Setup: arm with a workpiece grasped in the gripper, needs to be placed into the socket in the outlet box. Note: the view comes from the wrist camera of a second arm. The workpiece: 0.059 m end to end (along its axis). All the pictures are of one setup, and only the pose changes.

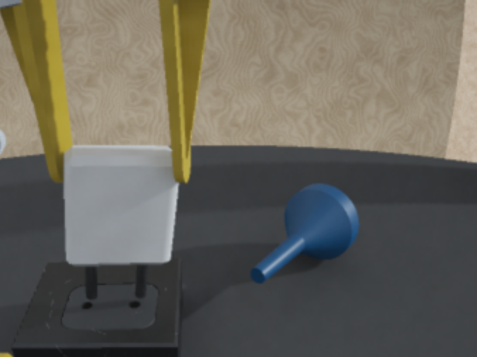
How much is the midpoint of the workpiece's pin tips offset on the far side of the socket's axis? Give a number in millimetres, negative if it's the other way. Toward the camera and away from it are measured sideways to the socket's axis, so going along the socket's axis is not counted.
-0.4
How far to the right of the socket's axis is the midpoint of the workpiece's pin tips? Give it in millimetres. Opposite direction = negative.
2.6
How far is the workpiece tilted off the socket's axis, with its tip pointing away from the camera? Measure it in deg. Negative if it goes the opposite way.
1
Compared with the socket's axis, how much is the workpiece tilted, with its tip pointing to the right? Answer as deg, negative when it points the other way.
-8
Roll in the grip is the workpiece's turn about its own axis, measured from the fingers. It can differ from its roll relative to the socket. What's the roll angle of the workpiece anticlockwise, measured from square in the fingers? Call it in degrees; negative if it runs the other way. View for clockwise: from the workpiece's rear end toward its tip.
21

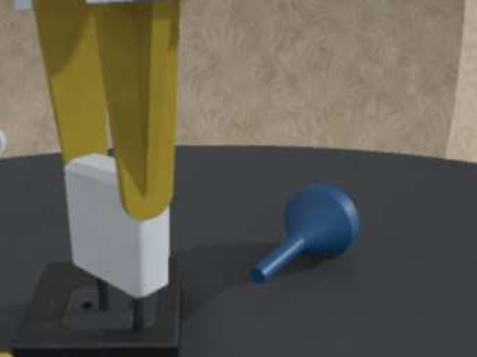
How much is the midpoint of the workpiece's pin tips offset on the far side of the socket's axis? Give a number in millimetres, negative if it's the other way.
-10.1
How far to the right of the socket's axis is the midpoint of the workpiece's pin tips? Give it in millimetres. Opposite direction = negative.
3.3
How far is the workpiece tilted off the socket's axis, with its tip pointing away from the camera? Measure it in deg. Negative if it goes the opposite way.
-3
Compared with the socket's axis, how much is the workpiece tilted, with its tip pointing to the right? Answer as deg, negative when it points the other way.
-4
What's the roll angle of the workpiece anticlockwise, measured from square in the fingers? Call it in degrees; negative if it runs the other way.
13

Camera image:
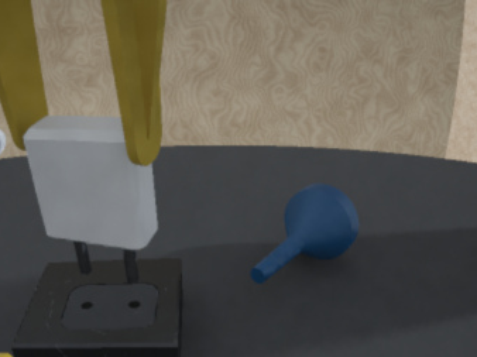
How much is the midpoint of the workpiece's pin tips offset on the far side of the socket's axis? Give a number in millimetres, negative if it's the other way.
-5.6
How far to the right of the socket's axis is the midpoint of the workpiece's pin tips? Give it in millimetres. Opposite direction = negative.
1.2
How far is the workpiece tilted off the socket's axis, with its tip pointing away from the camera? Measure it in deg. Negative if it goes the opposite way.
5
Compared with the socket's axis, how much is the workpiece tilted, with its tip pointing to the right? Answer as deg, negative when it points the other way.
1
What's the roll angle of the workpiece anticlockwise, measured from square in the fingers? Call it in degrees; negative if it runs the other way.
5

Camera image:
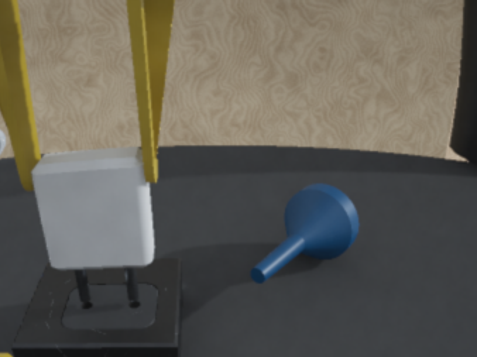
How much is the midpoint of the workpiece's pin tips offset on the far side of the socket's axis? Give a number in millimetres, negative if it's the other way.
0.0
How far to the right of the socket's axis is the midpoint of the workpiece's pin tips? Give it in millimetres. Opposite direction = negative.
0.0
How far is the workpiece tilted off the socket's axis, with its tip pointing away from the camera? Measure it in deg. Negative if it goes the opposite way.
0
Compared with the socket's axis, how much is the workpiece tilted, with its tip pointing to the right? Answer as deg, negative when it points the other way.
0
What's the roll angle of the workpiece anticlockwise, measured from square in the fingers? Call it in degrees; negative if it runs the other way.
0

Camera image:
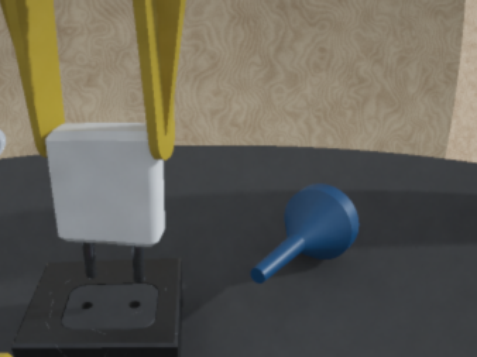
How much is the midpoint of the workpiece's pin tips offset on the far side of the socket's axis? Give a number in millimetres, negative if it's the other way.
2.0
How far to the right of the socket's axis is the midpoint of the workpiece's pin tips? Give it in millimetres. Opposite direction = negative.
3.4
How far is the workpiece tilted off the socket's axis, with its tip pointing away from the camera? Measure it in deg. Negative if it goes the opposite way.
-1
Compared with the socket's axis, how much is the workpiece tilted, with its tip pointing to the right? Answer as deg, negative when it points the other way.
-3
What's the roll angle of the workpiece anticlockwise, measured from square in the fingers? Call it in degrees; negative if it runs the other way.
8
